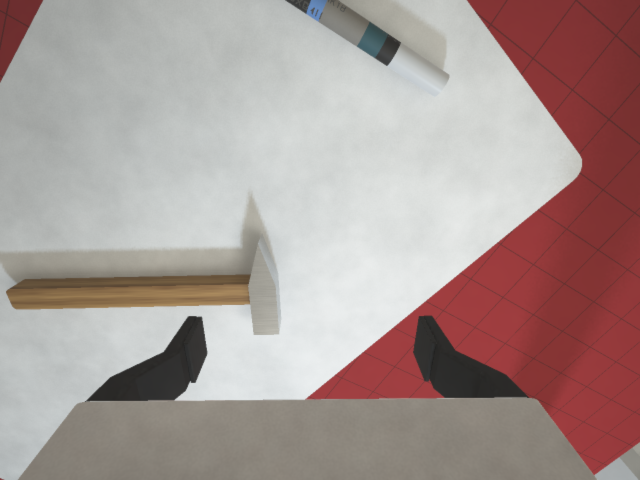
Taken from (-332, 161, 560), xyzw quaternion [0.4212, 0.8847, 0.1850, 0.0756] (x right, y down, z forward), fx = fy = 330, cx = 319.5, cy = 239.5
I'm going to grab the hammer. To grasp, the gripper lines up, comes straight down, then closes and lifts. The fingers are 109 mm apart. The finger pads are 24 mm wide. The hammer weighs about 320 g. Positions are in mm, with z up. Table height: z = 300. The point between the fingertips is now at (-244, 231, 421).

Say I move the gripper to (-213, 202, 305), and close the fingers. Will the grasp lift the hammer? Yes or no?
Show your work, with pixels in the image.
Open fingertips: (196, 250) and (326, 250)
Their height above the table: 5 mm
Way in: clear.
The fingers overlap it by 17 mm from their tips.
Width at the pads: 14 mm
Once gripped, the pads press on it about 15° from head-on.
Weight: about 320 g
Center of mass: (247, 293), 41 mm horizontally from the middle of where it's gripped
The pads can hold that.
Answer: Yes

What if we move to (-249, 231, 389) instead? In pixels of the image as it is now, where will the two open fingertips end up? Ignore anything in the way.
(226, 294) and (406, 294)

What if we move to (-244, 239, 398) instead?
(228, 316) and (413, 315)
